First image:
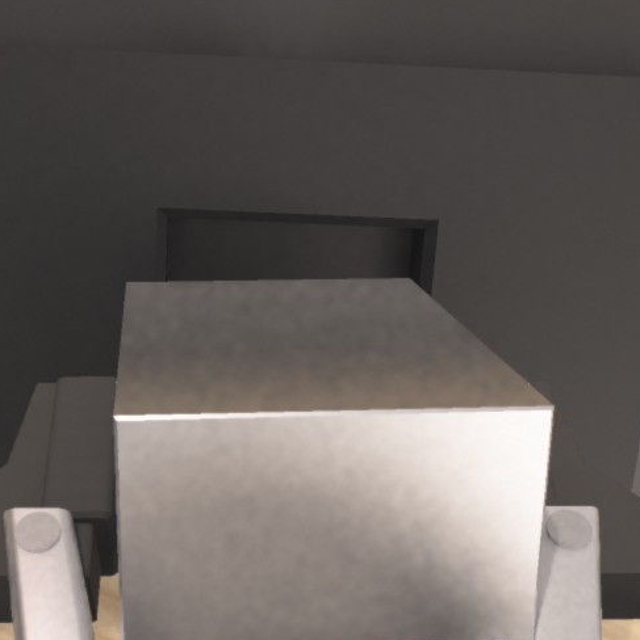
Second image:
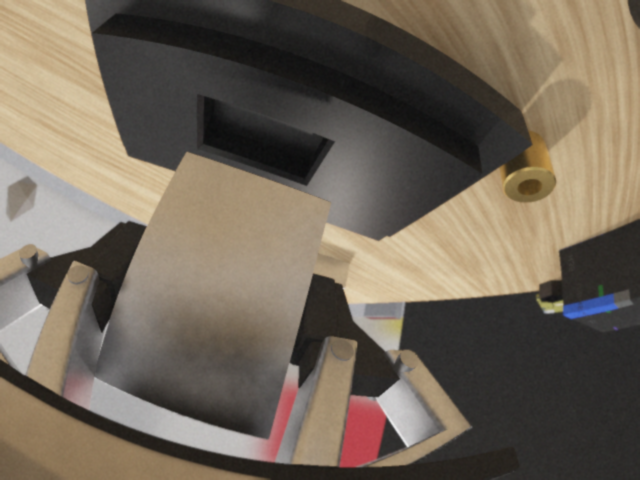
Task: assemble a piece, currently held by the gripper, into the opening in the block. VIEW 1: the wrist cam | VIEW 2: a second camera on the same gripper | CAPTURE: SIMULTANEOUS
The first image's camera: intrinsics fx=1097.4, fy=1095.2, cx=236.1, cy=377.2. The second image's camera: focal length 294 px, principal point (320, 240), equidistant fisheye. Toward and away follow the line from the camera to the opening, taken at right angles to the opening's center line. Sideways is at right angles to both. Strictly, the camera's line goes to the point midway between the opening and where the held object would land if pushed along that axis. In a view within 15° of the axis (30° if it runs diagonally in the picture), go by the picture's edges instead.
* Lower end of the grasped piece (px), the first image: (268, 362)
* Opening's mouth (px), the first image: (292, 303)
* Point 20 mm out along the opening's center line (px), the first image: (305, 335)
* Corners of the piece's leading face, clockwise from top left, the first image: (126, 281), (408, 277), (401, 437), (131, 444)
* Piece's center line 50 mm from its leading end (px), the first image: (324, 509)
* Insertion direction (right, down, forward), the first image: [-0.04, -0.28, 0.96]
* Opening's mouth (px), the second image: (257, 143)
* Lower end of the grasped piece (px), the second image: (253, 197)
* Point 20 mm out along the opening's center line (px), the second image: (236, 196)
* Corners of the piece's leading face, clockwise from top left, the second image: (187, 150), (331, 201), (307, 234), (194, 194)
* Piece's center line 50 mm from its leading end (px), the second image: (190, 381)
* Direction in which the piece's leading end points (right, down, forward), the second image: [0.23, -0.88, 0.41]
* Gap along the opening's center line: 20.5 mm
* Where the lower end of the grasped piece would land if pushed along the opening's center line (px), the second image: (274, 141)
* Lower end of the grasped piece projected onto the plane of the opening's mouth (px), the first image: (259, 326)

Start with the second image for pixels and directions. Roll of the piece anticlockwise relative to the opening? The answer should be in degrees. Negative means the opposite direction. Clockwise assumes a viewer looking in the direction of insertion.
3

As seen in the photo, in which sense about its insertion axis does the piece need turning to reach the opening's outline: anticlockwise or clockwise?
clockwise

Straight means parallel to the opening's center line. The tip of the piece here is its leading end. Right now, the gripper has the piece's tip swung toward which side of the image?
Right

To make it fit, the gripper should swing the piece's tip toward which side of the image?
Left

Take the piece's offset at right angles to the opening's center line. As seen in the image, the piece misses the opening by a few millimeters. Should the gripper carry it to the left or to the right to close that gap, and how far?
To the left, 4.7 mm

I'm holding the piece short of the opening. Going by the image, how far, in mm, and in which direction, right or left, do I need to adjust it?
4.7 mm, left

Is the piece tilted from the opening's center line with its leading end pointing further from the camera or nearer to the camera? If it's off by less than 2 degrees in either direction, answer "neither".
neither

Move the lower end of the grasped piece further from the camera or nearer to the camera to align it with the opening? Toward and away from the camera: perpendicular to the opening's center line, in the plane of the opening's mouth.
Further

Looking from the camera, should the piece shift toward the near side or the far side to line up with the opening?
Far side
